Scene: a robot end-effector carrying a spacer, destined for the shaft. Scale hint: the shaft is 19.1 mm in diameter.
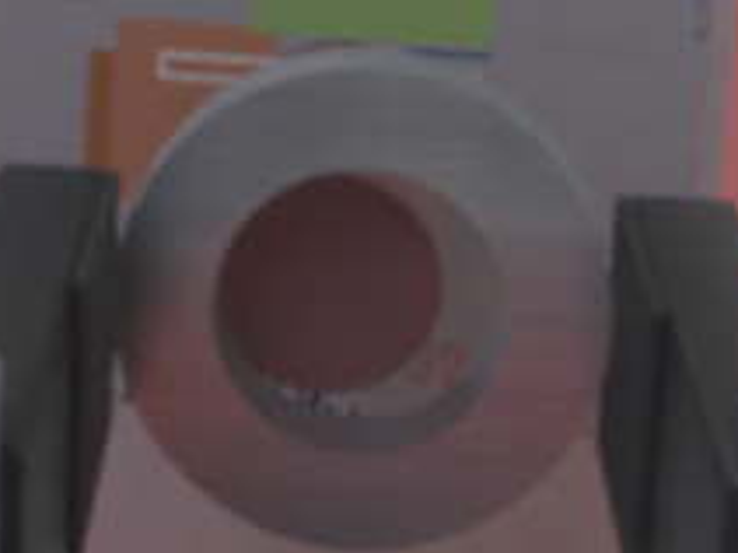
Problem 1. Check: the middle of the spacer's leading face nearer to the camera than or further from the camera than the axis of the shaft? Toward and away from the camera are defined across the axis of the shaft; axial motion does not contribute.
Nearer
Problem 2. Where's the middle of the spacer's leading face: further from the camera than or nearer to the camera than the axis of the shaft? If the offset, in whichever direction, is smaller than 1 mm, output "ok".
Nearer
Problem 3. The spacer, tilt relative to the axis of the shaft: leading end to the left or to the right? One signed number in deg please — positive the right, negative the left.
+1
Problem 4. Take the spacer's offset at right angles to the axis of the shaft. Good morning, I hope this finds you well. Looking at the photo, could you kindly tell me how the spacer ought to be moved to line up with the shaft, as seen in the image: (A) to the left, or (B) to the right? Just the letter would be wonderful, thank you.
A
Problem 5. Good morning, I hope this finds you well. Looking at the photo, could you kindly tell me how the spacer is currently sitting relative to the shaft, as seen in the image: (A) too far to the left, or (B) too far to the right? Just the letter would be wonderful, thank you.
B
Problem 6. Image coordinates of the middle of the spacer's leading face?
(362, 281)
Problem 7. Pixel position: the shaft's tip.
(326, 284)
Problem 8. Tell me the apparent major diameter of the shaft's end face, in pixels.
232 px
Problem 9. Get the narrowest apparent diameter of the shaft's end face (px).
220 px
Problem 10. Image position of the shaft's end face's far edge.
(320, 394)
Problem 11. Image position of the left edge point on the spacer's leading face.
(124, 264)
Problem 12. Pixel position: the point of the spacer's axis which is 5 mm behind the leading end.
(361, 301)
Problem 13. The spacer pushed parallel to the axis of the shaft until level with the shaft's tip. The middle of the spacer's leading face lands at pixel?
(363, 269)
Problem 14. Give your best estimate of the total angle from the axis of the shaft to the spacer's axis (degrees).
2°
